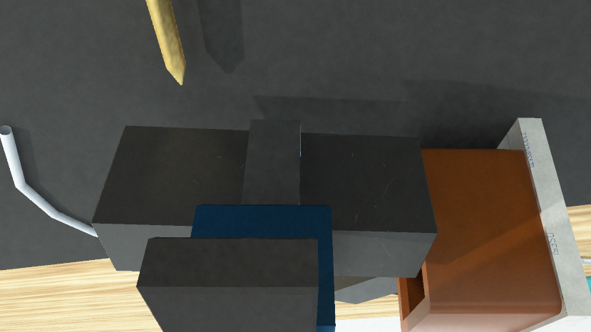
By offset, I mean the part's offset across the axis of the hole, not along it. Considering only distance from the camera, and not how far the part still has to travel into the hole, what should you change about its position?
Move it farther from the camera

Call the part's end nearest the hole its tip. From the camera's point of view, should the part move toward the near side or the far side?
Toward the far side.

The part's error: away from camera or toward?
Toward the camera.

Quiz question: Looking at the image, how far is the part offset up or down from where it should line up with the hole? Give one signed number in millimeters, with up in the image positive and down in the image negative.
+10.8 mm

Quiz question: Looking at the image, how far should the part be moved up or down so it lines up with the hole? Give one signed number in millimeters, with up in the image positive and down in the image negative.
-10.8 mm

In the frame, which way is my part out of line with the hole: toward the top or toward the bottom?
top

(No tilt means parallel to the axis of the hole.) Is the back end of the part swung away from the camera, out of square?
No
